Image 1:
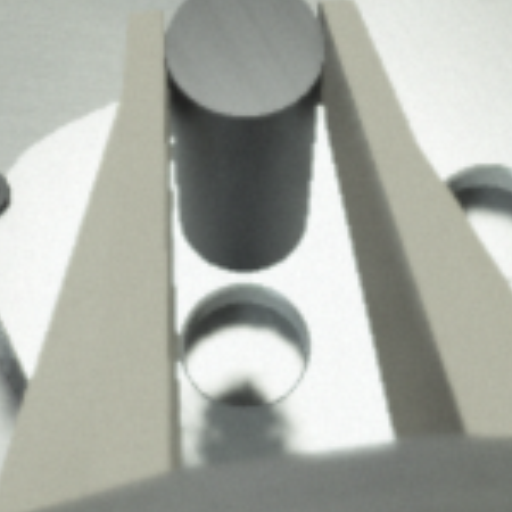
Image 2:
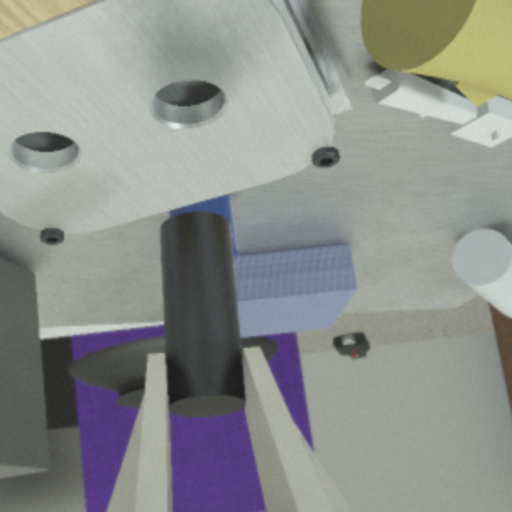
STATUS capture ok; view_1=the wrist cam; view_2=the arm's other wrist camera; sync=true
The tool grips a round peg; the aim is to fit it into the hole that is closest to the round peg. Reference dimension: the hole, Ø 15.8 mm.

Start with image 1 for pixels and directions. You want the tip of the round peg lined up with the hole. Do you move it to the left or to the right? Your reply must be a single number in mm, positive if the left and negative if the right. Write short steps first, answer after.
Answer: Tip at (243, 212), hole at (244, 345)
Gap along the axis ≈ 27.0 mm
Pushed straight in, it lands at (244, 296)
Its miss has a component of 0.4 px to the left
Scale that way ≈ 7.73 px/mm
Offset = 0.4 / 7.73 = 0.1 mm
So: -0.1
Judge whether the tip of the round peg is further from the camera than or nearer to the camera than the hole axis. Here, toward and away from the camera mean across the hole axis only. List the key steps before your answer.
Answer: Image 1: tip at (243, 212), hole at (244, 345)
Image 2: tip at (195, 229), hole at (188, 105)
Let g be the gap along the axis, d the offset away from image 1's camera, and s the offset to the right in image 1
s ≈ -0.1 mm
In image 1 it looks 15.2 mm out along the axis: 0.33 g + 0.94 d = 15.2
In image 2 it looks 25.6 mm out along the axis: 0.81 g + 0.59 d - 0.06 s = 25.6
Solving: g = 26.6 mm, d = 6.8 mm
So: Further
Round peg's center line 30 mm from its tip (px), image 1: (244, 91)
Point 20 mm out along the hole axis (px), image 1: (244, 287)
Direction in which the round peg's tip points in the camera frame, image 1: [0.03, 0.52, 0.86]
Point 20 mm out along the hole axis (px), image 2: (194, 184)
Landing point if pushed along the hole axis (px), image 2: (187, 123)
